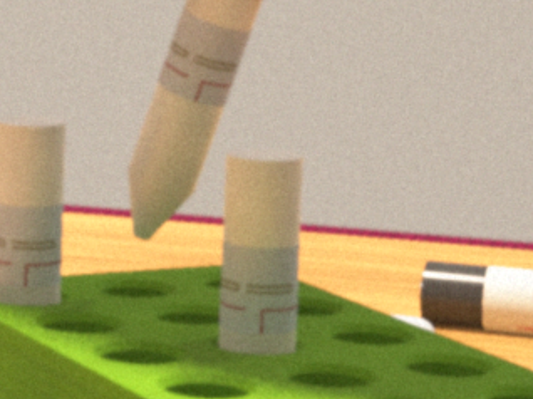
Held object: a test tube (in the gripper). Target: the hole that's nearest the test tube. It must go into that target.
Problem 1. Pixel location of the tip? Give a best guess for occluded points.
(141, 236)

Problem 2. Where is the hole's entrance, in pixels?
(133, 288)

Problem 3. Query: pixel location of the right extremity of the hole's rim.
(169, 289)

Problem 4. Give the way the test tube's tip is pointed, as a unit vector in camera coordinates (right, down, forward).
[-0.29, 0.92, 0.25]

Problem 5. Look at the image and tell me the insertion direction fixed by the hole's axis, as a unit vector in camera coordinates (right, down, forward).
[-0.03, 0.99, 0.10]

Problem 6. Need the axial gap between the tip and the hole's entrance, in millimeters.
13 mm

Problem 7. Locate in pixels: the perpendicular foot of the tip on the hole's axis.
(135, 231)

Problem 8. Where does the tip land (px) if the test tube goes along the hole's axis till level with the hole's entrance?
(139, 293)

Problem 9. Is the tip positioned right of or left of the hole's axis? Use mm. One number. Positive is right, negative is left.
1

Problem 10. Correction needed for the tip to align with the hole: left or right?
left

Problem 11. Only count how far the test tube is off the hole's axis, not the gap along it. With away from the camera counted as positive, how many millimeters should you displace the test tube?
6 mm

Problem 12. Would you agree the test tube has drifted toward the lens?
Yes

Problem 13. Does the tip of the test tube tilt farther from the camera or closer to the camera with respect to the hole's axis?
farther

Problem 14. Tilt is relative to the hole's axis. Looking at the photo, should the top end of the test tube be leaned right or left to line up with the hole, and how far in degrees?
Left, 16°

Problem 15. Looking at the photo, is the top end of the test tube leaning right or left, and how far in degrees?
Right, 16°
